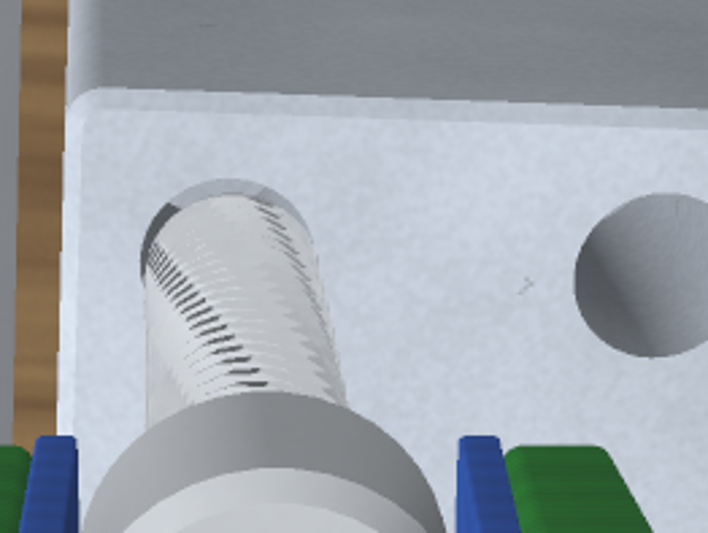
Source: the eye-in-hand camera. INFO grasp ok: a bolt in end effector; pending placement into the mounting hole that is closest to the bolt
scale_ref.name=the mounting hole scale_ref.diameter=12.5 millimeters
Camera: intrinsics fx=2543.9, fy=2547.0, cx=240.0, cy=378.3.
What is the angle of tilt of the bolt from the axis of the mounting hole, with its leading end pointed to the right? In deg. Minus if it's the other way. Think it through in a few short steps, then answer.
Leading end at (231, 274)
30 mm back along its center line: (249, 441)
If it were straight, that would be at (259, 443)
The difference has a component of 9.0 px to the left
At about 17.77 px/mm, that's 9.0 / 17.77 = 0.5 mm
Its rear end leans asin(0.5 / 30) = 1° that way, so its leading end points to the right
=> 1

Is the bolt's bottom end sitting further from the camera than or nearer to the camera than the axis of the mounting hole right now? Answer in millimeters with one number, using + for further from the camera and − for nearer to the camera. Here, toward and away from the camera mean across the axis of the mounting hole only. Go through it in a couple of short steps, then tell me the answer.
Leading end at (231, 274), mounting hole at (227, 263)
Gap along the axis ≈ 9.8 mm
Pushed straight in, it lands at (224, 230)
Its miss has a component of 32.7 px nearer to the camera
Scale that way ≈ 13.42 px/mm
Offset = 32.7 / 13.42 = 2.4 mm
=> -2.4

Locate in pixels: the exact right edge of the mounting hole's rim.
(314, 248)

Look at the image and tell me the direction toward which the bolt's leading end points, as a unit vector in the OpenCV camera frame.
[-0.04, -0.35, 0.94]

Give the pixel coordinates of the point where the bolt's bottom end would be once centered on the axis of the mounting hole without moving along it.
(235, 308)
